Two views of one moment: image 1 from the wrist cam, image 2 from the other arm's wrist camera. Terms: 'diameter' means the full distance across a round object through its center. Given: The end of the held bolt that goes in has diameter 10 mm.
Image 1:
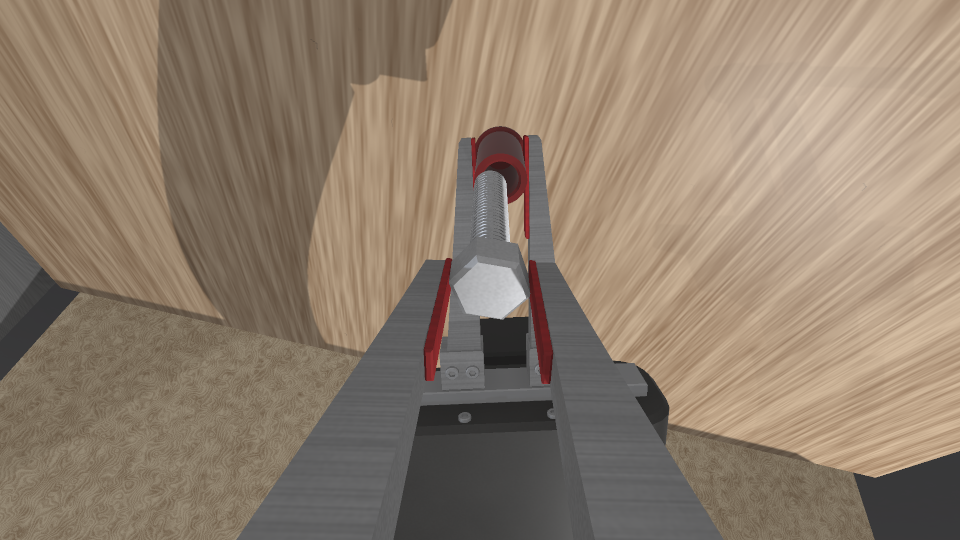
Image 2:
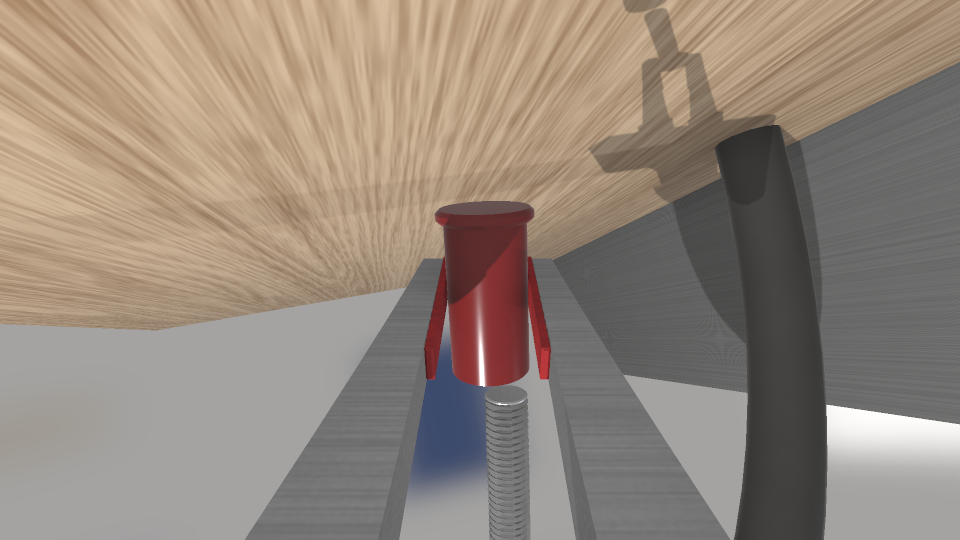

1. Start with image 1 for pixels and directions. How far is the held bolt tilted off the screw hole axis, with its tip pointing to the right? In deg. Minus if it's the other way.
-1
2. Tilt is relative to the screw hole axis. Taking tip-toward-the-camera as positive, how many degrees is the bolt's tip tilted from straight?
7 degrees
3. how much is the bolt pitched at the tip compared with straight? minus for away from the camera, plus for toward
+7°
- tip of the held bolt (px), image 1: (490, 185)
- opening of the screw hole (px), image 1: (500, 179)
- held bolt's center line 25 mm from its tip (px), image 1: (490, 225)
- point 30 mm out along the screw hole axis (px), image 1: (501, 214)
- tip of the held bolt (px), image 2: (506, 393)
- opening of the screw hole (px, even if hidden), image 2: (490, 366)
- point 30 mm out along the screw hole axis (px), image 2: (495, 480)
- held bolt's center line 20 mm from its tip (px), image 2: (508, 474)
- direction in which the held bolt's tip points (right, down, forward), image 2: [-0.03, -0.99, -0.16]
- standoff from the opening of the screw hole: 0.72 cm
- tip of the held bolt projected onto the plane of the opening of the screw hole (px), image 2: (505, 364)
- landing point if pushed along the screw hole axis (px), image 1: (490, 177)
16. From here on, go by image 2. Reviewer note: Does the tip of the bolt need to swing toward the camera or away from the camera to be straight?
The tip needs to swing 7° toward the camera.
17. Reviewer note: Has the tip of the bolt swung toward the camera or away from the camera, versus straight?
The tip has swung 7° away from the camera.
